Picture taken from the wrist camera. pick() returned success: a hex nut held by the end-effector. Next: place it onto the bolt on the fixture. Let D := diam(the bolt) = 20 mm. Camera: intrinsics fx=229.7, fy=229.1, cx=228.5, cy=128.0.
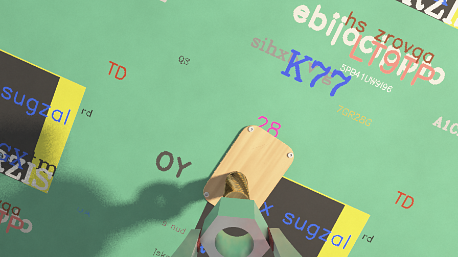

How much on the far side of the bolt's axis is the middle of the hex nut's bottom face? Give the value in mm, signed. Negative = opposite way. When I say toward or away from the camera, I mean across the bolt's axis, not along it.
0.0

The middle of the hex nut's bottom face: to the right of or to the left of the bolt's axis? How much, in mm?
left, 0.1 mm

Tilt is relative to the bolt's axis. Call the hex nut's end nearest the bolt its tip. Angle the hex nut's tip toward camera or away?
away

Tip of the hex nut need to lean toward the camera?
No
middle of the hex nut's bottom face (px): (235, 222)
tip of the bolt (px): (236, 205)
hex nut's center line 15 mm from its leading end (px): (234, 240)
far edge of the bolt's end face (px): (236, 217)
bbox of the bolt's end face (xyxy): [223, 192, 249, 217]
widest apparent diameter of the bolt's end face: 26 px
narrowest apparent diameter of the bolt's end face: 25 px
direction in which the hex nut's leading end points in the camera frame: [0.08, -0.27, 0.96]
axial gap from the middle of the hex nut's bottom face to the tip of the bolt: 22.6 mm
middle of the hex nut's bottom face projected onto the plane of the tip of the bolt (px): (236, 205)
